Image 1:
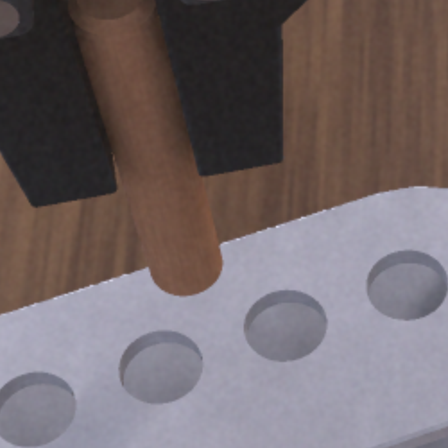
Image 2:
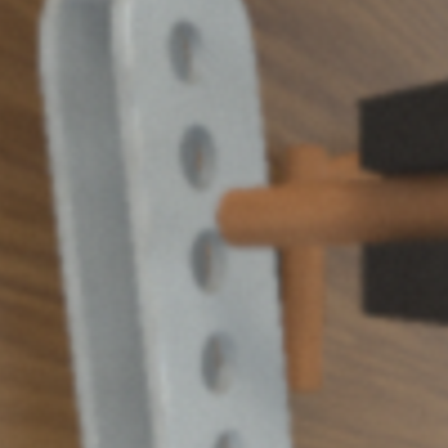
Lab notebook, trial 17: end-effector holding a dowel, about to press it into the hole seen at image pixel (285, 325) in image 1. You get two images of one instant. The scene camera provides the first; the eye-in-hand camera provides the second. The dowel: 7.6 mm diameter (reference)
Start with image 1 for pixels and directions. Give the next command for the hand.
Shift the dowel 8.6 mm right and 4.9 mm to the near side. Then push it straight in.
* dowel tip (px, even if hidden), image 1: (187, 270)
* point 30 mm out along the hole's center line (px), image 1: (252, 163)
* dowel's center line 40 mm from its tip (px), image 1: (116, 17)
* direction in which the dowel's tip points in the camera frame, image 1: [0.01, 0.48, 0.88]
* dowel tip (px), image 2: (228, 219)
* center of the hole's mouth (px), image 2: (199, 156)
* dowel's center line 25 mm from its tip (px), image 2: (410, 209)
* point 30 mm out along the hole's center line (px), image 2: (406, 138)
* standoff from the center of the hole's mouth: 7.4 mm
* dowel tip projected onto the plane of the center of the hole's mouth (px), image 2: (180, 221)
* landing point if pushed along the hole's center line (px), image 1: (198, 306)
